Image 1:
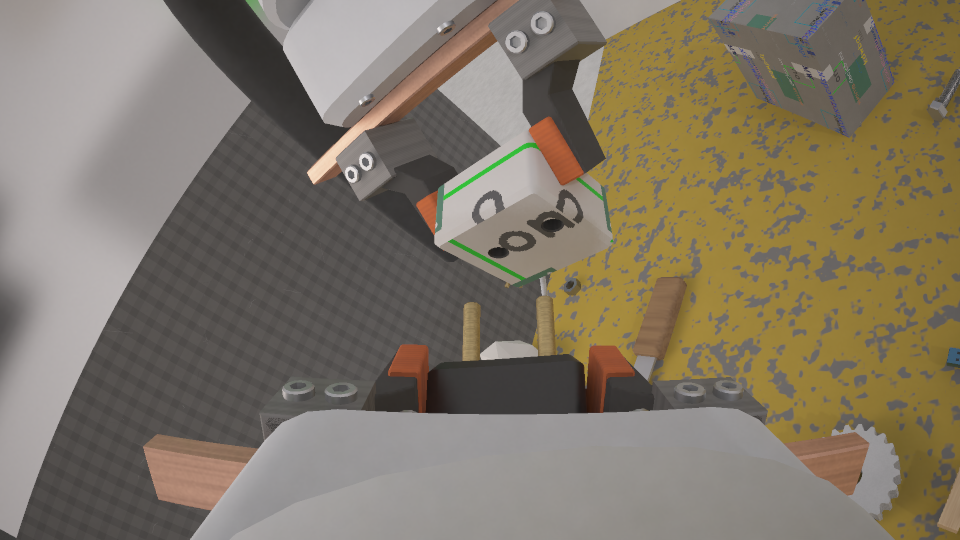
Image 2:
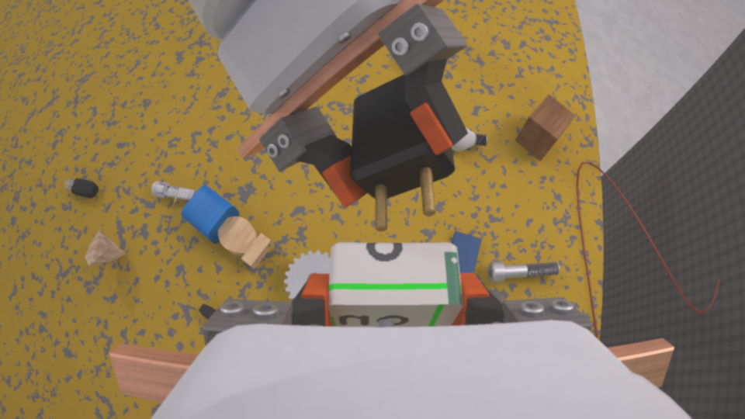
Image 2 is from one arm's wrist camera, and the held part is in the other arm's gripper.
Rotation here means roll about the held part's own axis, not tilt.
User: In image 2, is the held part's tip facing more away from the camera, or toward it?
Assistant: toward

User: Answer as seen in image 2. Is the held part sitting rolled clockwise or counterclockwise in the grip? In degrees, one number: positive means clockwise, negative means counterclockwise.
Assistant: 12

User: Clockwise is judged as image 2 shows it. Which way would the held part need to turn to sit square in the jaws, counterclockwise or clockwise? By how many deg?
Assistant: counterclockwise, 12 degrees
